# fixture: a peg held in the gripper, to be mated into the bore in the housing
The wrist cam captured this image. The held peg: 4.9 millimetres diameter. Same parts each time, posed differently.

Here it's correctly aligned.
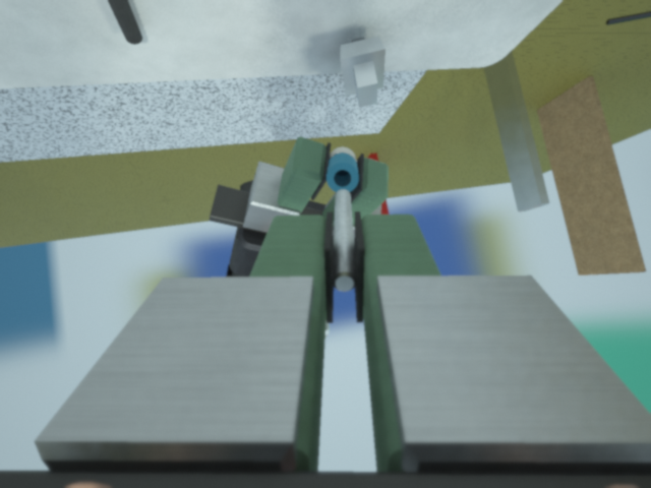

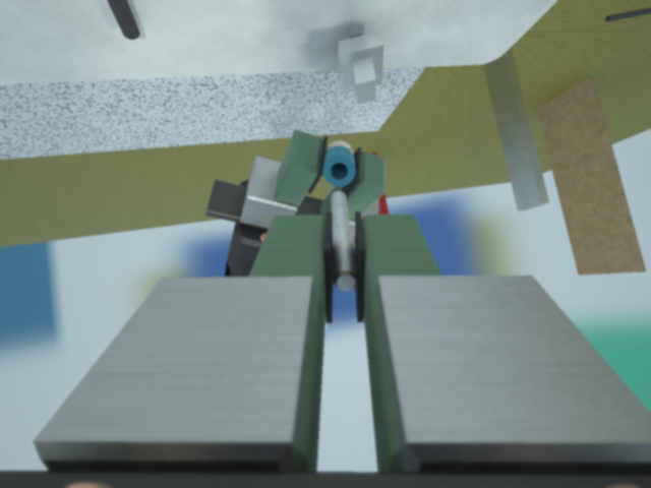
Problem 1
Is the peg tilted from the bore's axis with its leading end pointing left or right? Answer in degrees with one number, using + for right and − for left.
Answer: -2

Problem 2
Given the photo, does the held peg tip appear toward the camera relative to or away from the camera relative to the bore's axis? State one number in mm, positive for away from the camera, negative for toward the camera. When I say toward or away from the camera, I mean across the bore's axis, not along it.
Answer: 3

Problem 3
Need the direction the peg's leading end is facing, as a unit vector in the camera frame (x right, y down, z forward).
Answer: [-0.03, -0.47, 0.88]

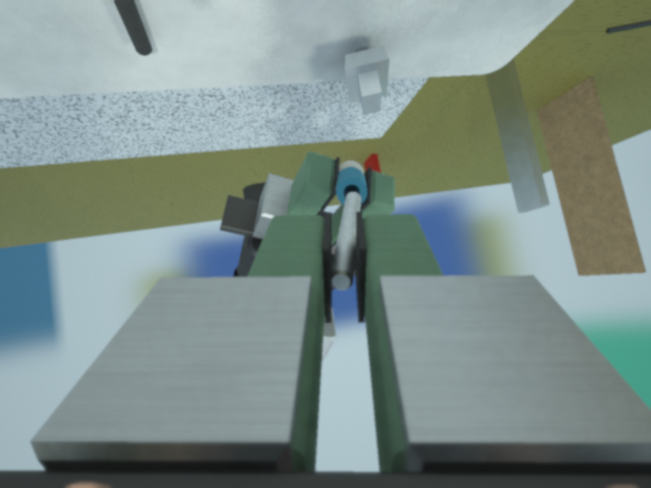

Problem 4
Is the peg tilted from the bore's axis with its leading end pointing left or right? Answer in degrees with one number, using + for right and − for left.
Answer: 5

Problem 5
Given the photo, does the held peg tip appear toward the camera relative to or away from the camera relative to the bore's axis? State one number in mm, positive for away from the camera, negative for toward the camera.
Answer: -5

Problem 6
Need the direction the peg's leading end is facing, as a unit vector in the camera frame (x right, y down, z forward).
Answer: [0.10, -0.46, 0.88]

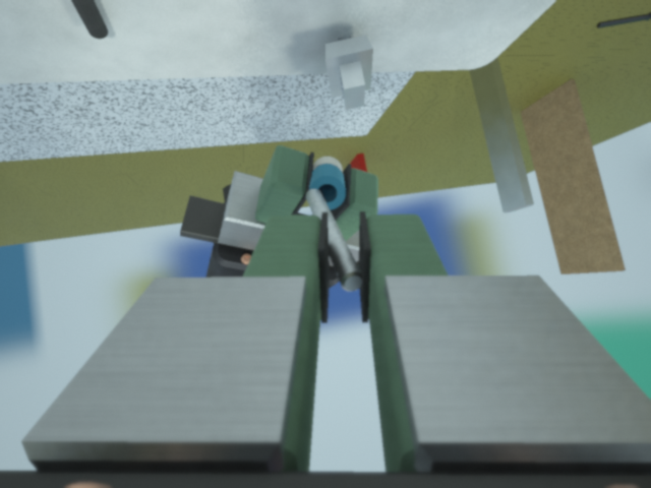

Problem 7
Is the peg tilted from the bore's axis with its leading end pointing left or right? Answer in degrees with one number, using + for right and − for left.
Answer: -12

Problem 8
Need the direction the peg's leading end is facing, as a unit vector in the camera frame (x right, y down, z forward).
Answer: [-0.22, -0.49, 0.84]

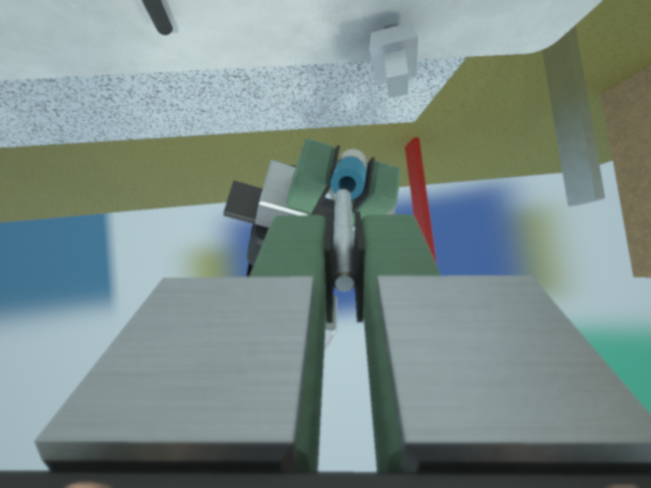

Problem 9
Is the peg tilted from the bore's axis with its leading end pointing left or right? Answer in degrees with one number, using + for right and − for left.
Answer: -6

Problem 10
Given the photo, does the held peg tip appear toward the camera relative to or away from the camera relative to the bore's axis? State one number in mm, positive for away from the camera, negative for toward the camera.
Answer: -1

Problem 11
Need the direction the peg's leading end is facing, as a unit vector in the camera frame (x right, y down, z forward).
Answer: [0.01, -0.49, 0.87]

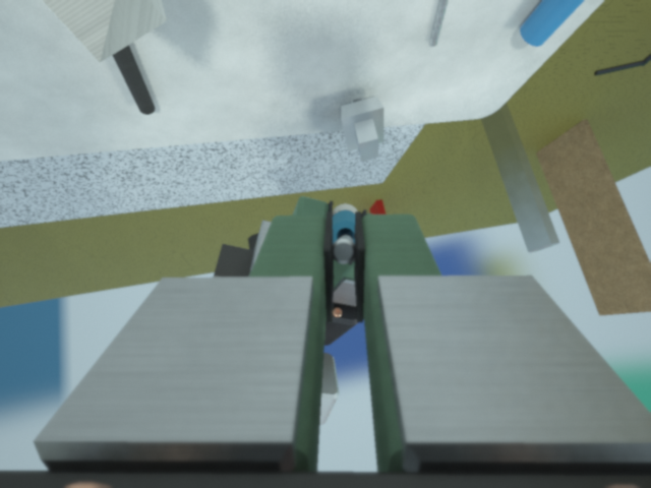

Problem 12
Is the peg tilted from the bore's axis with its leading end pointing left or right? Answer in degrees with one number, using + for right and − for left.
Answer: 1

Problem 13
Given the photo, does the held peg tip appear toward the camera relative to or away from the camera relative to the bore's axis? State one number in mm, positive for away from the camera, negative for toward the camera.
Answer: -1

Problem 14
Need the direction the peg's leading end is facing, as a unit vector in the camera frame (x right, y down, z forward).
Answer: [0.04, -0.03, 1.00]

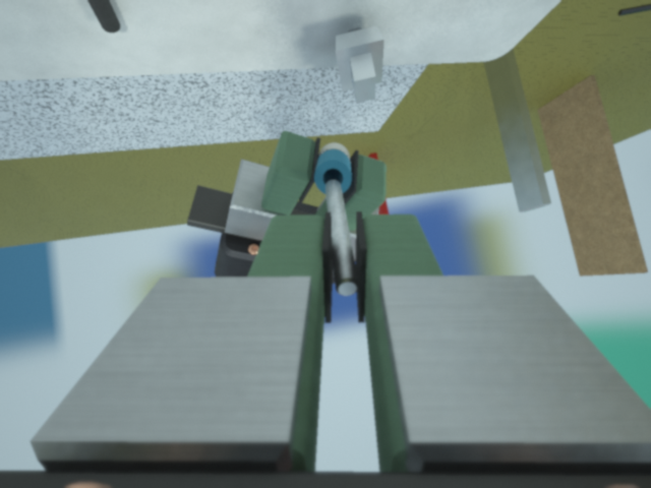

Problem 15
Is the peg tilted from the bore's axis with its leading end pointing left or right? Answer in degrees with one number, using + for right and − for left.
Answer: -5

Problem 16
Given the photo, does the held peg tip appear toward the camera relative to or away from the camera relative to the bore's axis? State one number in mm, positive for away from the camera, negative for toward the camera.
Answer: 2

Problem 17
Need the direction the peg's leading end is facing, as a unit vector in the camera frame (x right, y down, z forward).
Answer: [-0.07, -0.57, 0.82]

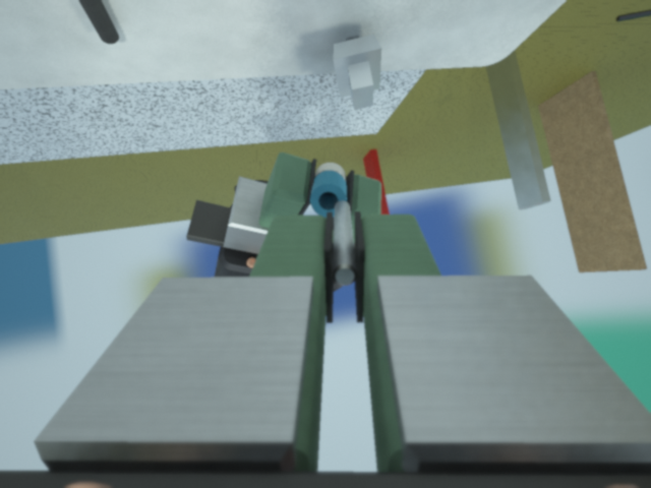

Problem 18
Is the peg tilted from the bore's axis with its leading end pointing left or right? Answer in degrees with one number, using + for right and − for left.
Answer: 0

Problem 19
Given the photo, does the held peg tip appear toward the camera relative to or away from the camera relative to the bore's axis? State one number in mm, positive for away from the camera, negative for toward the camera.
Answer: 2

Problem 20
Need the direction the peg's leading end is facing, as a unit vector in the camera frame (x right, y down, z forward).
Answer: [0.01, -0.38, 0.92]
